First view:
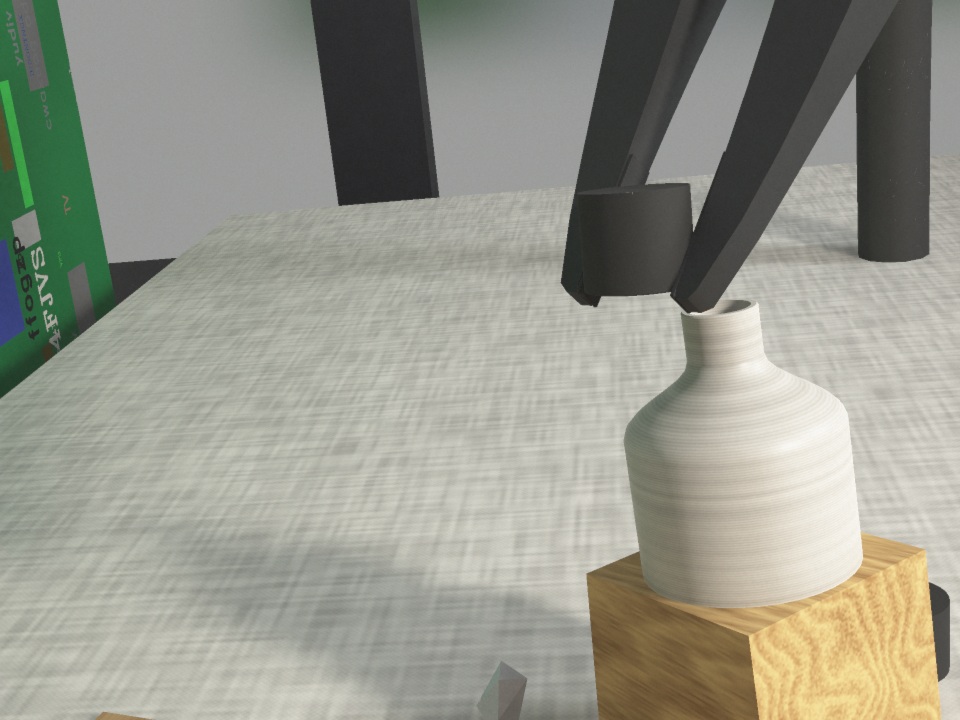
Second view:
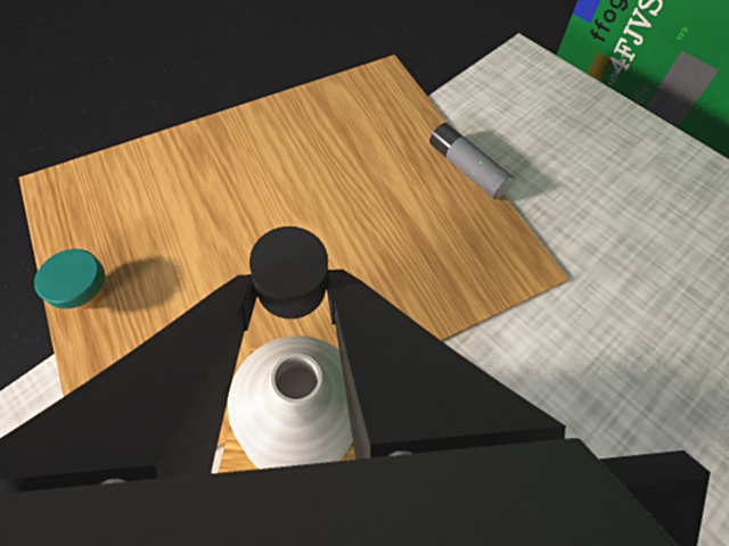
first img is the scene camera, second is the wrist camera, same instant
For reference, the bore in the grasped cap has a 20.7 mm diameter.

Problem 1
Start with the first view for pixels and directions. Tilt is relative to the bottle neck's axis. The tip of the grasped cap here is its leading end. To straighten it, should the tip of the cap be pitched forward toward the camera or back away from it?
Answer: The tip should be pitched back away from the camera.
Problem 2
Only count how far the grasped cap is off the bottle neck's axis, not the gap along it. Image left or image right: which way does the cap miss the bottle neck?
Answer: Image left
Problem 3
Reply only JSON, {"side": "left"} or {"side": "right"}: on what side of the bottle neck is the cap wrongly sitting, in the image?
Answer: {"side": "left"}
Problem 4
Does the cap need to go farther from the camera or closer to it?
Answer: Farther from the camera, by 25.1 mm.
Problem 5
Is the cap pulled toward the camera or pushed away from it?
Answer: pulled
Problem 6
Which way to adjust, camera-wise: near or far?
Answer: Far.
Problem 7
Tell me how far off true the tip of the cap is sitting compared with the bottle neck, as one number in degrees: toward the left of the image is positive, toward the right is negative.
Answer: 4°
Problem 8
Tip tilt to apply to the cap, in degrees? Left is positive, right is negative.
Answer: -4°
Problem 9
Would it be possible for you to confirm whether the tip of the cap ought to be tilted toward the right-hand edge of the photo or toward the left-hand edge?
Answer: It ought to be tilted toward the right-hand edge.
